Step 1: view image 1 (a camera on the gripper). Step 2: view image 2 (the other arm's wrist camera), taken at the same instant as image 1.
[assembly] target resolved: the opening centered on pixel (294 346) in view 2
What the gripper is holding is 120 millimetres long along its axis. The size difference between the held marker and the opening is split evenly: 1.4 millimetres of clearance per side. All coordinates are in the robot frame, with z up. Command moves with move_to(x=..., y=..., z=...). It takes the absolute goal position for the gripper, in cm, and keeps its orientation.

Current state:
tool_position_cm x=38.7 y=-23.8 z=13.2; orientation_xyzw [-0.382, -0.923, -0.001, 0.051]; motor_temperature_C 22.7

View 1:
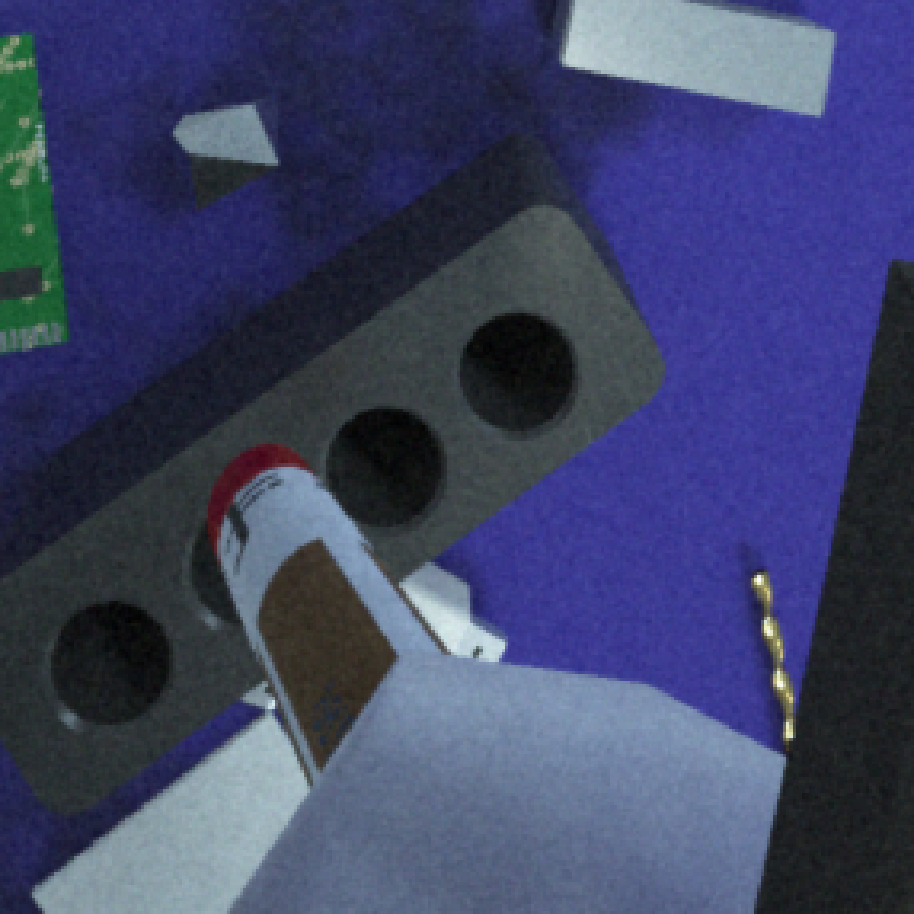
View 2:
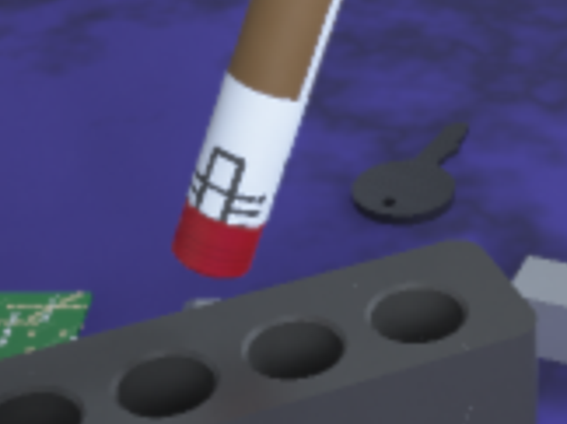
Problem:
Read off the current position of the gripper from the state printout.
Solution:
x=38.7 y=-23.8 z=13.2
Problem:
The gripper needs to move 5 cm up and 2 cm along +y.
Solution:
move_to(x=38.7, y=-21.8, z=18.2)
